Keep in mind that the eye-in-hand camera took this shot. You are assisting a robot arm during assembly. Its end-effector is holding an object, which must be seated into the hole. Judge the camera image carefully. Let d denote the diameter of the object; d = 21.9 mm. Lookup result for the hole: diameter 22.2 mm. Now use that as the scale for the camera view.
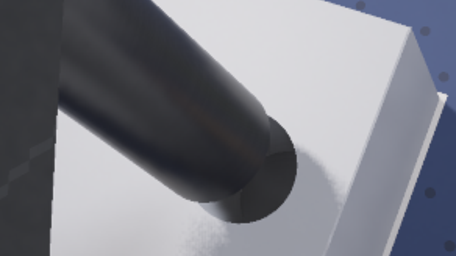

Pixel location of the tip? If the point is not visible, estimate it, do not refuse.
[212, 142]
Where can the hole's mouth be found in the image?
[240, 165]
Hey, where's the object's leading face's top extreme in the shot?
[216, 86]
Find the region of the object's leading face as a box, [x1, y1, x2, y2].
[159, 85, 270, 202]
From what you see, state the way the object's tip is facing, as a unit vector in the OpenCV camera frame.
[0.55, 0.51, 0.66]
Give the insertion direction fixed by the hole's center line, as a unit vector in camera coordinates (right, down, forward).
[0.38, 0.37, 0.85]
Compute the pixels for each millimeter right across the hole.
5.1
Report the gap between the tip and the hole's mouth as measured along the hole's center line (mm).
21.3 mm
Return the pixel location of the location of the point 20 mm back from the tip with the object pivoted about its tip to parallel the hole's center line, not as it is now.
[177, 116]
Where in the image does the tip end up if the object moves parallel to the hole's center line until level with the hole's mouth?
[244, 165]
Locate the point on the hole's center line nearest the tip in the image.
[208, 141]
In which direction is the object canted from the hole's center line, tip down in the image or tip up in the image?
down
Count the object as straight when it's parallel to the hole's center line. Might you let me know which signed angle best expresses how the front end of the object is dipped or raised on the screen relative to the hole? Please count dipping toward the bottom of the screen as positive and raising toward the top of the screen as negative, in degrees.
+12°
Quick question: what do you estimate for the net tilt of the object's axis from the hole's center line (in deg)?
16°
